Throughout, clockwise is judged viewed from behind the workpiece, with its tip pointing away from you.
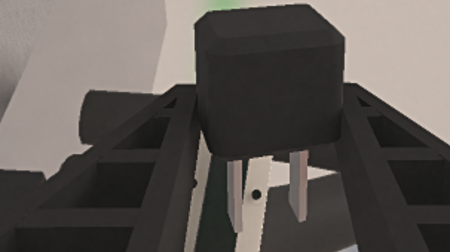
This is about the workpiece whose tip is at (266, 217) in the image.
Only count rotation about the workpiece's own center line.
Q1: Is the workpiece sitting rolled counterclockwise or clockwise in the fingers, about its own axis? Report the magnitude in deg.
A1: counterclockwise, 14°
